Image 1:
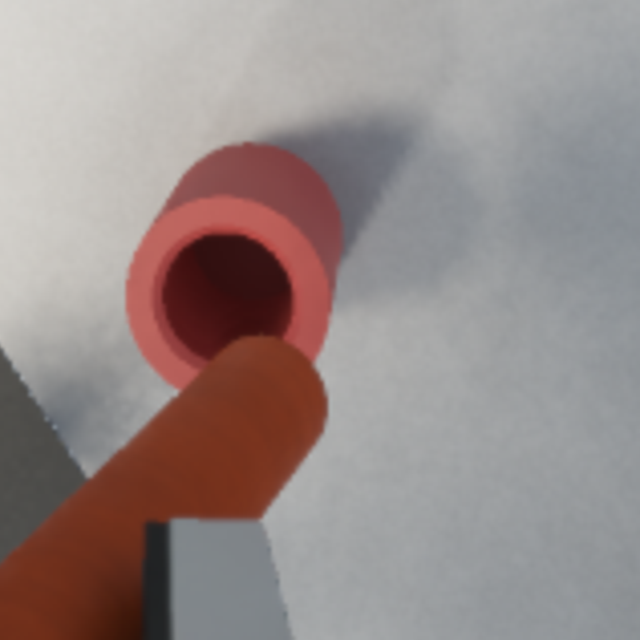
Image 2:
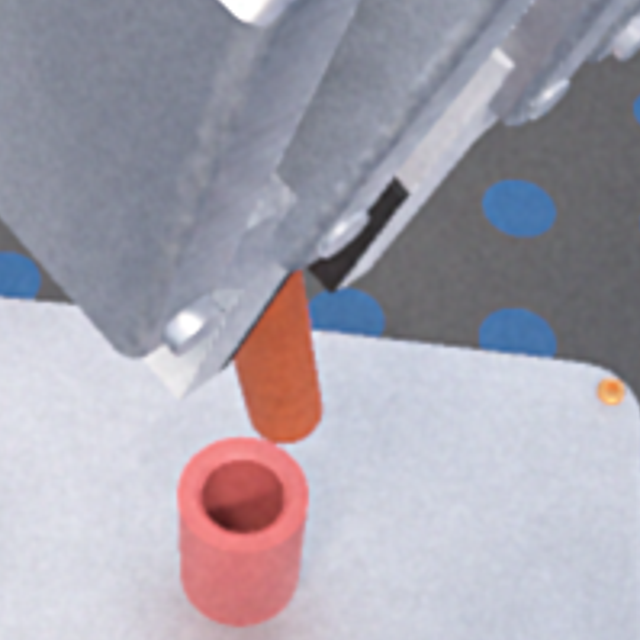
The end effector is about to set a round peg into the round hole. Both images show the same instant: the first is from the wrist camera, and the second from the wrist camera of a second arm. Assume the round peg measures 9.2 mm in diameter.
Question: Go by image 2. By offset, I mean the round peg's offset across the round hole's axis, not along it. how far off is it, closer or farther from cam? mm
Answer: farther, 2.6 mm
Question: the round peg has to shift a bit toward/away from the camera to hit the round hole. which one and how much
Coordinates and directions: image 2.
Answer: toward, 2.6 mm
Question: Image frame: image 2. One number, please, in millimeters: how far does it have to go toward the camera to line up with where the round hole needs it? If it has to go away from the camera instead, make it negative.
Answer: +2.6 mm
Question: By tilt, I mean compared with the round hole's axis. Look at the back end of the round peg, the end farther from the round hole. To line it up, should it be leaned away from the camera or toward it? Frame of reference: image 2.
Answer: Away
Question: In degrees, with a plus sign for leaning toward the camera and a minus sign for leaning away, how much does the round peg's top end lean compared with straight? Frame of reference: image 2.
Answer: +8.8°
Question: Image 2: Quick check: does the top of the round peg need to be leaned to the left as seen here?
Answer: No.
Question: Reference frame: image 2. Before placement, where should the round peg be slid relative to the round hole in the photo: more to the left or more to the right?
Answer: It should be slid more to the left.
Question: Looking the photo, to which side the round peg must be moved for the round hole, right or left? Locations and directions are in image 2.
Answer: Left
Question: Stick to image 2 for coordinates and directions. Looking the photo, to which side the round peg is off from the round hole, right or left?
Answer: Right
